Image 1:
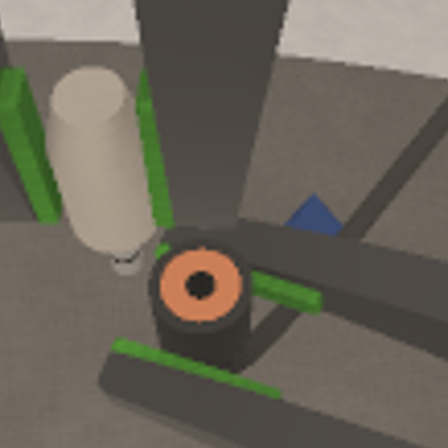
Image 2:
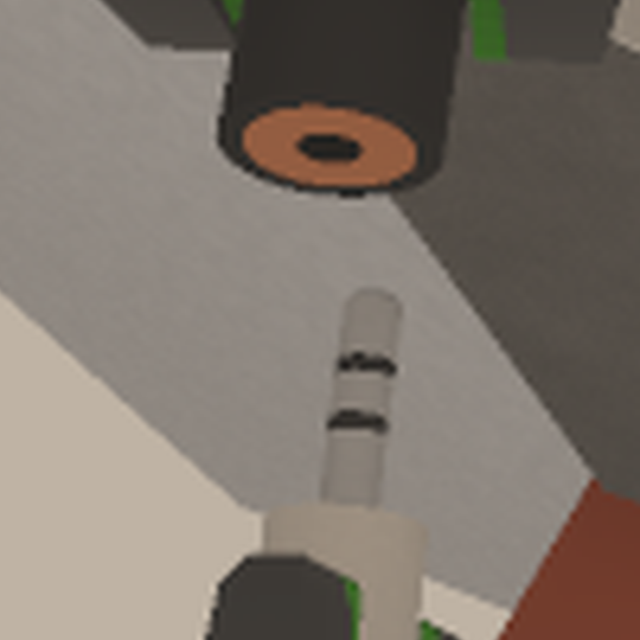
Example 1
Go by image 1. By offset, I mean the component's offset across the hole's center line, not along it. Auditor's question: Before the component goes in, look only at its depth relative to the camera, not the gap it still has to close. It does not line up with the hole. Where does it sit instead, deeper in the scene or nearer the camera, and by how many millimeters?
Deeper in the scene, 2 mm

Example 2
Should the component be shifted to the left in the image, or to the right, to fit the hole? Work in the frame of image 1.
It should be shifted to the right.

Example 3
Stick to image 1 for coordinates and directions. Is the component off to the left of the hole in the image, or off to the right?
It's off to the left.
